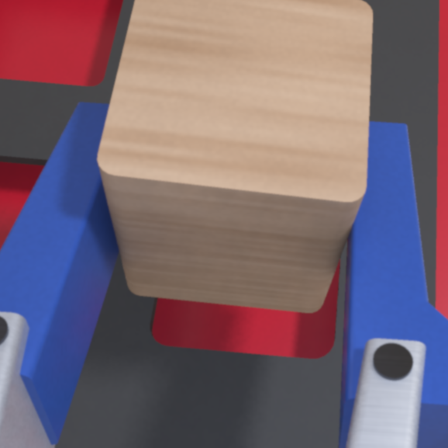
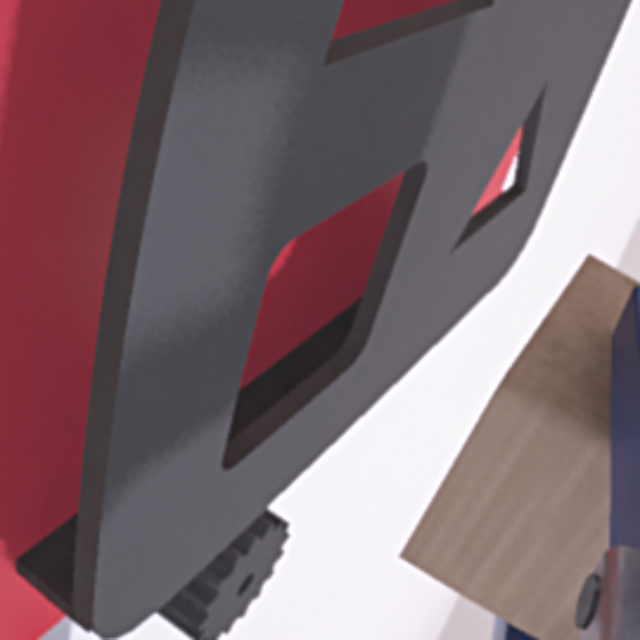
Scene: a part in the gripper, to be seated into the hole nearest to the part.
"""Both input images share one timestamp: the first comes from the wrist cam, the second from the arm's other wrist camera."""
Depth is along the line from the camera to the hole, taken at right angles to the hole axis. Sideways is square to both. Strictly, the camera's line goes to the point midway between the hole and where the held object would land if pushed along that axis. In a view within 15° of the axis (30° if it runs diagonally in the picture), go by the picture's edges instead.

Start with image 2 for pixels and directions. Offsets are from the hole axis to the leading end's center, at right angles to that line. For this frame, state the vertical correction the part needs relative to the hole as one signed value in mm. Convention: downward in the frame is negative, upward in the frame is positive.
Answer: -1 mm
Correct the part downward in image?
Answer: Yes
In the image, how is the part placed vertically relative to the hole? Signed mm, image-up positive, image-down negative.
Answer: +1 mm
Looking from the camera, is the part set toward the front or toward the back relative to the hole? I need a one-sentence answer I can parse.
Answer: It is set toward the front.
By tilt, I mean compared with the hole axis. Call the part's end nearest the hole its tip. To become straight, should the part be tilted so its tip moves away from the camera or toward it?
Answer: It should be tilted so its tip moves away from the camera.
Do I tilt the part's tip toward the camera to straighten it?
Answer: No.
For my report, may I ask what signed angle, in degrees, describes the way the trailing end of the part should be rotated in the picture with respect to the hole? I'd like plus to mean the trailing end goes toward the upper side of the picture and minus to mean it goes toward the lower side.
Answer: +2°
